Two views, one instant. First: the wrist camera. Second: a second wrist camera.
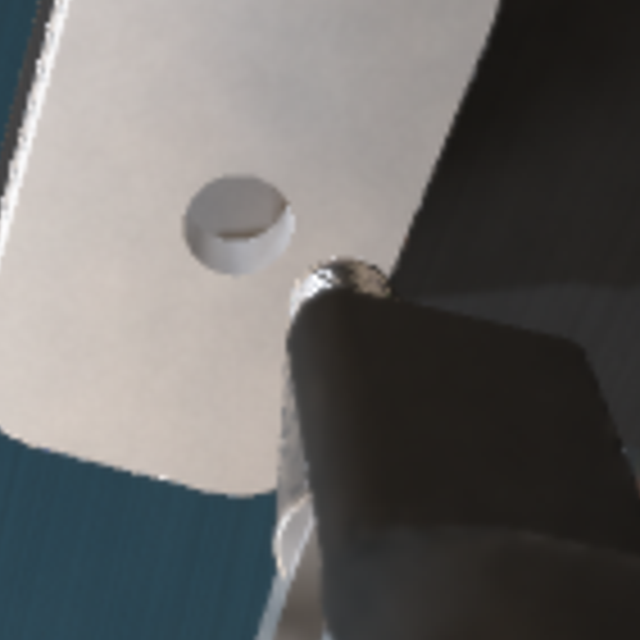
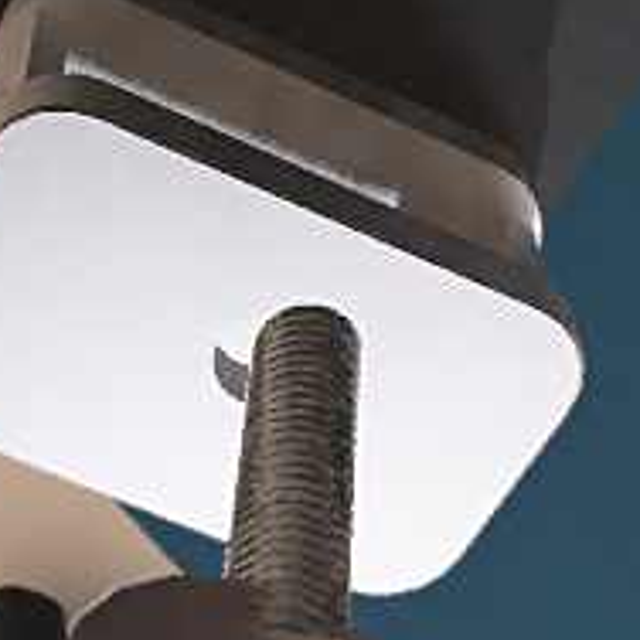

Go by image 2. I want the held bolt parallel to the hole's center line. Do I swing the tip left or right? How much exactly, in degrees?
Left, 5°
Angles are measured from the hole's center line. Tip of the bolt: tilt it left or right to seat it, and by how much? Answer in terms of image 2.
Left by 5°
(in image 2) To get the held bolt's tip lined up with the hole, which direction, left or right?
Left
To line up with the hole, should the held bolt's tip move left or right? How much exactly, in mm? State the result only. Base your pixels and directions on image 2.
Left, 3.1 mm
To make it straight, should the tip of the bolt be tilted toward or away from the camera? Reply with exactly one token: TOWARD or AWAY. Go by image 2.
AWAY
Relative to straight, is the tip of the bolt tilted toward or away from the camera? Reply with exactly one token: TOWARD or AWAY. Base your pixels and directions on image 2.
TOWARD
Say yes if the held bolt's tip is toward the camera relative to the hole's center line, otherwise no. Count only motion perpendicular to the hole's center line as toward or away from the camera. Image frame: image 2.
Yes
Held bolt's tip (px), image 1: [344, 306]
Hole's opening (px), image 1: [237, 226]
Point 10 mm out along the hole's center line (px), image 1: [239, 286]
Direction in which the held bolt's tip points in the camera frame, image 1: [0.14, -0.50, 0.85]
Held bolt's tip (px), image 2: [307, 349]
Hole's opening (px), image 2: [265, 360]
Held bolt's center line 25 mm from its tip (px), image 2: [287, 571]
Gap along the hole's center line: 10.8 mm
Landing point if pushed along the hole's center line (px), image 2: [301, 277]
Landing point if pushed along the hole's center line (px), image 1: [335, 240]
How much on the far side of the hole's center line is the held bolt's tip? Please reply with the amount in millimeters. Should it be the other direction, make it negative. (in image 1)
2.0
